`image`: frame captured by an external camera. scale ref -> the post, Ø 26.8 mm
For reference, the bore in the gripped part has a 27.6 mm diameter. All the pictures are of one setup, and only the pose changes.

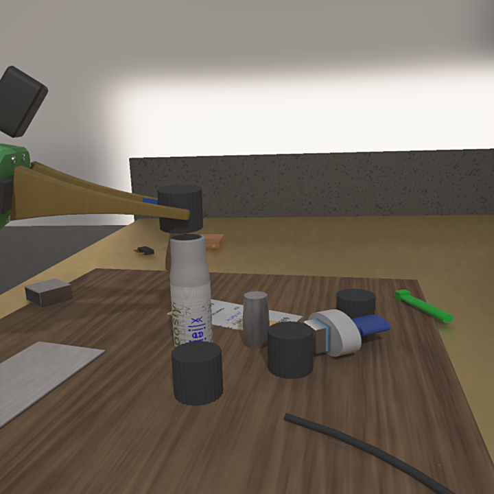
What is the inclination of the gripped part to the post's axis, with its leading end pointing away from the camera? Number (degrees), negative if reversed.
+6
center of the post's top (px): x=187, y=237
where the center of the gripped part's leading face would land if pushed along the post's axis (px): x=182, y=236

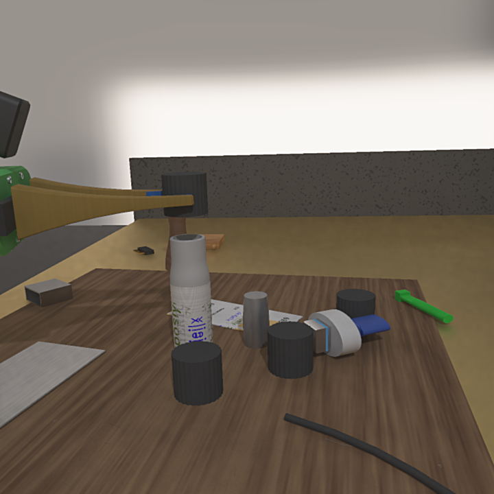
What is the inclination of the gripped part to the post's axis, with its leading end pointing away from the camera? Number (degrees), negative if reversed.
0
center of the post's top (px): x=187, y=237
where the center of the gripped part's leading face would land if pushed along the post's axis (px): x=187, y=237

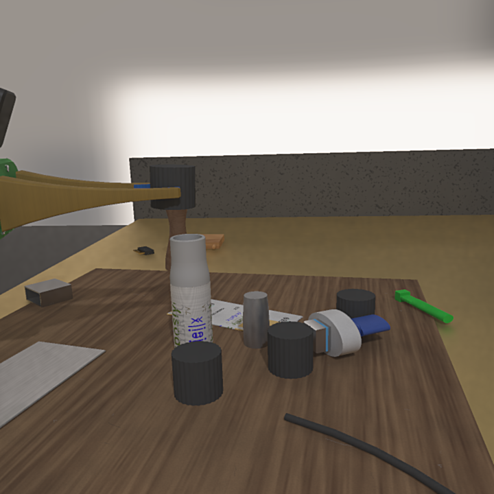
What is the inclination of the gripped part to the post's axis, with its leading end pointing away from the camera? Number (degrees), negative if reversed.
+1
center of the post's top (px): x=187, y=237
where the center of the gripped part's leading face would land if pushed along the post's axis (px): x=175, y=238

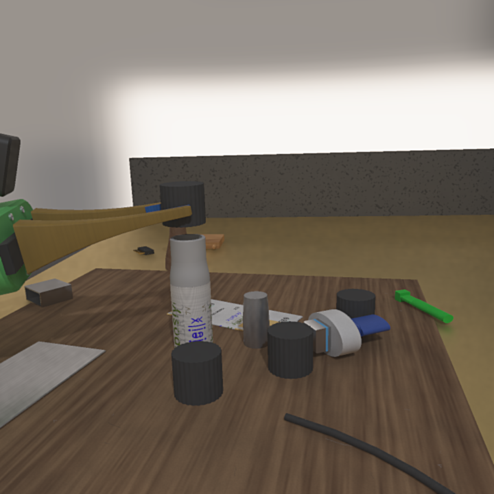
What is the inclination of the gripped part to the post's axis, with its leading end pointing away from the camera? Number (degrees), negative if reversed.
+1
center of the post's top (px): x=187, y=237
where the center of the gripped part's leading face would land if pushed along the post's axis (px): x=185, y=236

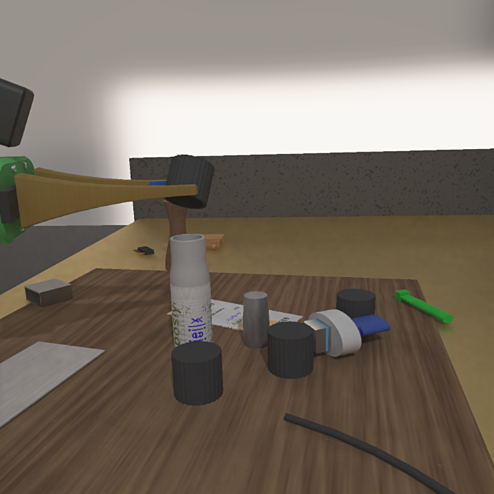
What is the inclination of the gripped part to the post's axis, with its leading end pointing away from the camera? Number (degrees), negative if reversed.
-26
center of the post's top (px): x=187, y=237
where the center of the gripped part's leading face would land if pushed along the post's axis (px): x=187, y=237

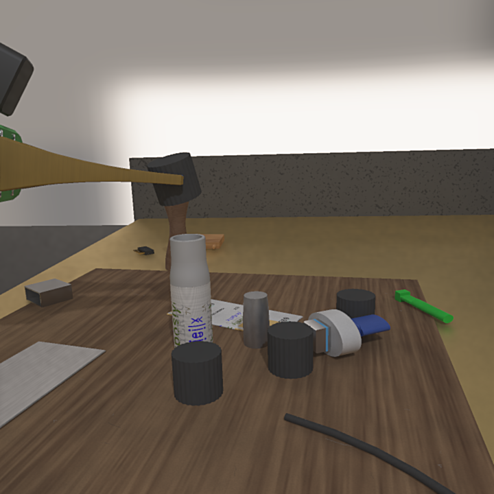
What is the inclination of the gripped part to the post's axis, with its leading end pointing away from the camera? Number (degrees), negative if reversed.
+9
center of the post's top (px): x=187, y=237
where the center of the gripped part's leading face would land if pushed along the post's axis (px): x=182, y=236

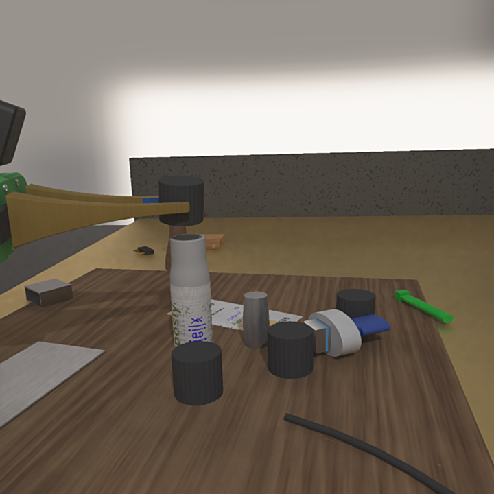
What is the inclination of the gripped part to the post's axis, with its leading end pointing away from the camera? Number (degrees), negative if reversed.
+8
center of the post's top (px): x=187, y=237
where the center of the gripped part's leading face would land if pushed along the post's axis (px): x=182, y=237

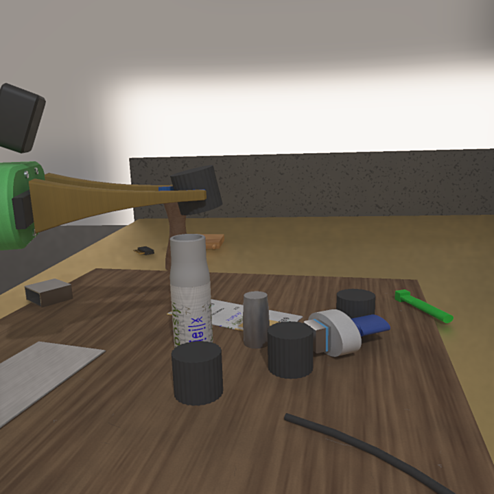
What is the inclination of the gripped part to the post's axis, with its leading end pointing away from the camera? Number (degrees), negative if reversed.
+1
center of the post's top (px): x=187, y=237
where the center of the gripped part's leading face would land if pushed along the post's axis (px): x=203, y=235
